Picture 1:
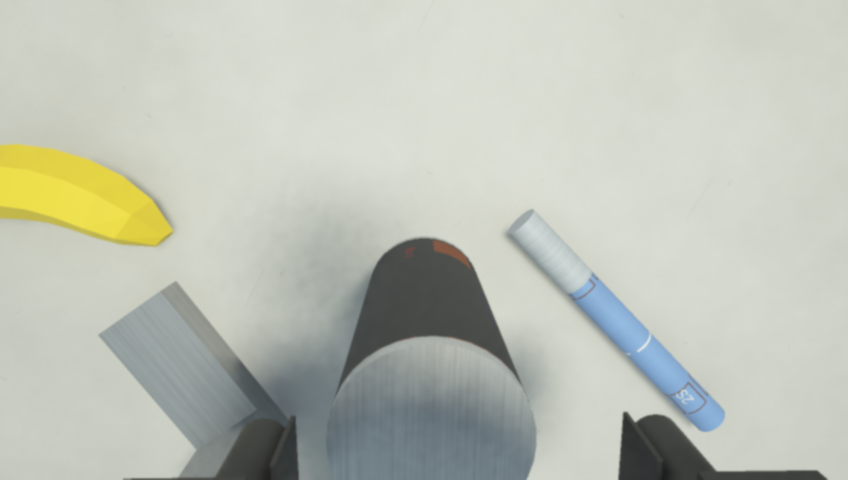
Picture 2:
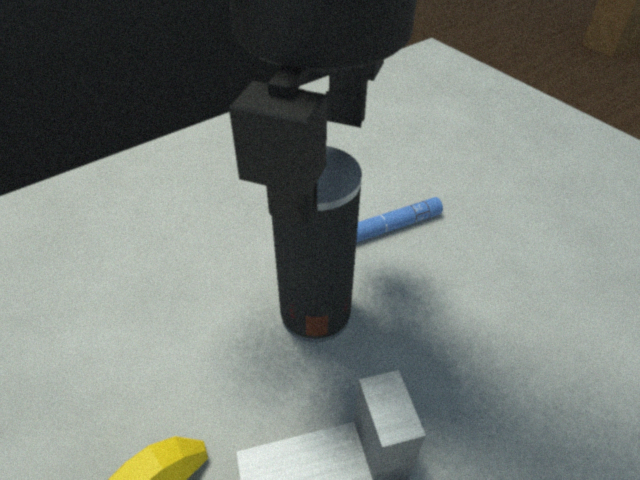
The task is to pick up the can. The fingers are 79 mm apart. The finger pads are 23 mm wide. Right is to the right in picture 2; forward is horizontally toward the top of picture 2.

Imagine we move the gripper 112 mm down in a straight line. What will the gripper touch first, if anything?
The can
